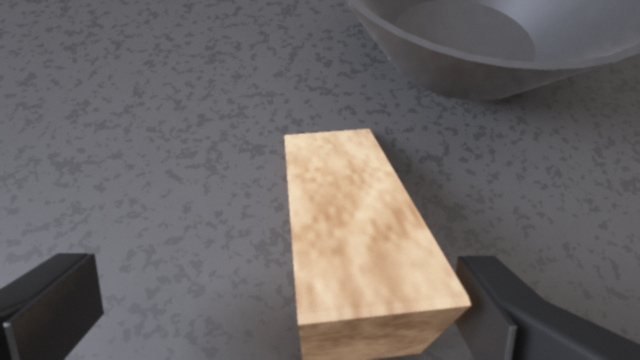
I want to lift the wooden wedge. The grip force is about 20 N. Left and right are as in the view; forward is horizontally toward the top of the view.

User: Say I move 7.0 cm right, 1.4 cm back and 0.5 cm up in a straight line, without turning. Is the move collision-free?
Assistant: No
